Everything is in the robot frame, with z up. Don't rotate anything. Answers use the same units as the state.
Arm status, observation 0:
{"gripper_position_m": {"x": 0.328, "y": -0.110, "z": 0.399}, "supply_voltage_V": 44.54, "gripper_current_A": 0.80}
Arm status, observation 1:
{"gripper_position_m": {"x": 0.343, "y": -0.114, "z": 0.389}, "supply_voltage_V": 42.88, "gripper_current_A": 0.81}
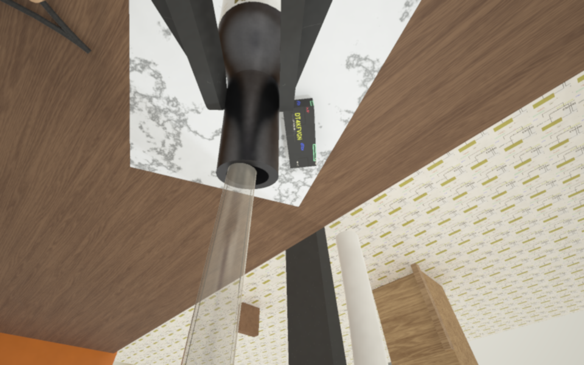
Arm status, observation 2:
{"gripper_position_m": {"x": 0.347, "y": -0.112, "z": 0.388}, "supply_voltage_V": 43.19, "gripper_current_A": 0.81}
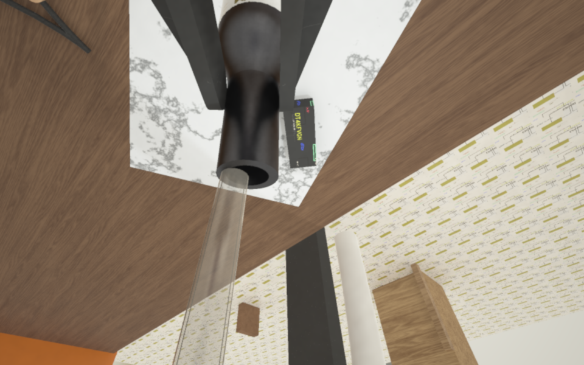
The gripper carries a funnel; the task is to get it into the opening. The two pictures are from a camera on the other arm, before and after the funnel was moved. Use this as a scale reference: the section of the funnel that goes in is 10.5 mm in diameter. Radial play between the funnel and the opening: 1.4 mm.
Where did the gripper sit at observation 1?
{"x": 0.343, "y": -0.114, "z": 0.389}
